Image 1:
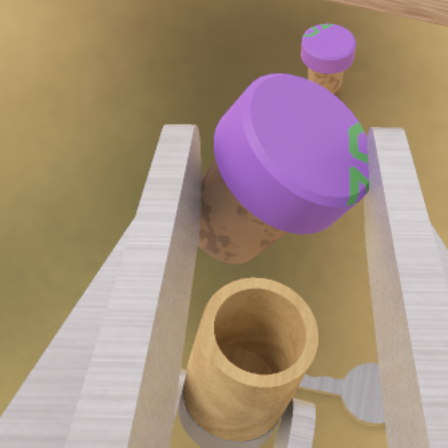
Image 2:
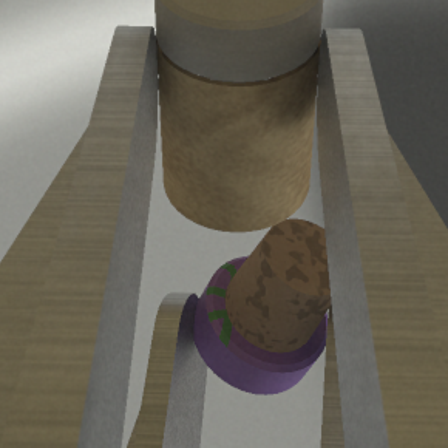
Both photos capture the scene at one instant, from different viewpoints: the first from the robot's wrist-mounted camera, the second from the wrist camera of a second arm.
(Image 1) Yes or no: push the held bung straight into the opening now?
No. Swing the held bung's rear end 19° left and 7° toward the camera, pivoting on its leading end. Shift the held bung 12.6 mm right and 3.8 mm toward the camera. Then slide it straight in.

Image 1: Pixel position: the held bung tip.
x=224, y=223

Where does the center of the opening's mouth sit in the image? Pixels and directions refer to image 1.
x=260, y=330

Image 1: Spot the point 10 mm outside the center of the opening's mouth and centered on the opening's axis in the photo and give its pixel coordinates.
x=271, y=305

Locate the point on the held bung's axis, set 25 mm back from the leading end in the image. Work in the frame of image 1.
x=304, y=143

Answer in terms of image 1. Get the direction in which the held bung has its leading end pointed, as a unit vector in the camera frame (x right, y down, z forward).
[-0.52, 0.54, 0.66]

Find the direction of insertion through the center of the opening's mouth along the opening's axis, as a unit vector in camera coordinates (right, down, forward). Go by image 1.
[-0.20, 0.61, 0.77]

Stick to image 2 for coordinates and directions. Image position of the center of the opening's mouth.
x=236, y=177

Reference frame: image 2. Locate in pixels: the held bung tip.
x=306, y=256

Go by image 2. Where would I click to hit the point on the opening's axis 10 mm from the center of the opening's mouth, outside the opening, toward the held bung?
x=235, y=222

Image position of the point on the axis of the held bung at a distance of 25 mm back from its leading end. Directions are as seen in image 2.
x=255, y=330

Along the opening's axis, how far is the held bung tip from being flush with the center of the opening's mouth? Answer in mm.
23.7 mm

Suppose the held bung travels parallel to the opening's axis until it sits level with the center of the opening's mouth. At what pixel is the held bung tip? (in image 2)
x=314, y=155

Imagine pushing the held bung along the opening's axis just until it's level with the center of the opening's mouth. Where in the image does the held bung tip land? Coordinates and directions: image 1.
x=204, y=290

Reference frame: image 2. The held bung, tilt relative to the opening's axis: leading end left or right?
Right

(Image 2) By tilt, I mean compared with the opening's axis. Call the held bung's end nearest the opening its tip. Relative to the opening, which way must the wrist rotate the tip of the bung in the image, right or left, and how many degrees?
Left, 20 degrees

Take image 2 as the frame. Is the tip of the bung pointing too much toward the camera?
Yes

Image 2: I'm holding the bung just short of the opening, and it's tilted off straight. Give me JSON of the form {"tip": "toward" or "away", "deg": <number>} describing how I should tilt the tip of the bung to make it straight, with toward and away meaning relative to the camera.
{"tip": "away", "deg": 4}
